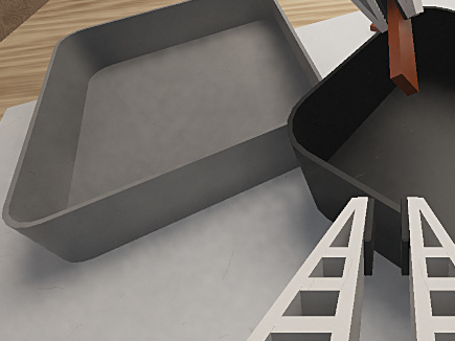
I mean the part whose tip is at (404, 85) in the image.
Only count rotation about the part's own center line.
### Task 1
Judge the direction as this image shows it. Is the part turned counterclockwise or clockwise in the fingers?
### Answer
clockwise

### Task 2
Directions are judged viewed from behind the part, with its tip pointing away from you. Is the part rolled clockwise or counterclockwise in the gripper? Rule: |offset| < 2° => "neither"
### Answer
counterclockwise
